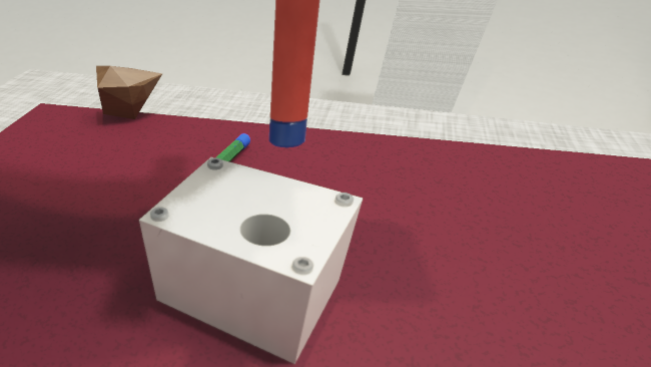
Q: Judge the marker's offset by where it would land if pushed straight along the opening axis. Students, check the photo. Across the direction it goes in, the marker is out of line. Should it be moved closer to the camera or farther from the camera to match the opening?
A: Closer
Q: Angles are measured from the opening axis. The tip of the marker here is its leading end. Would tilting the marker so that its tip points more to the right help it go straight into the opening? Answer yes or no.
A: no
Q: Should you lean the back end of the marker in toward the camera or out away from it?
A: toward
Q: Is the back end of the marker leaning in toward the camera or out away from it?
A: away
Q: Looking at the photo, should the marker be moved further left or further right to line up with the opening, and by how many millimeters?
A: Further left, 5 mm
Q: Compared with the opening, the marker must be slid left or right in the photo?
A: Left
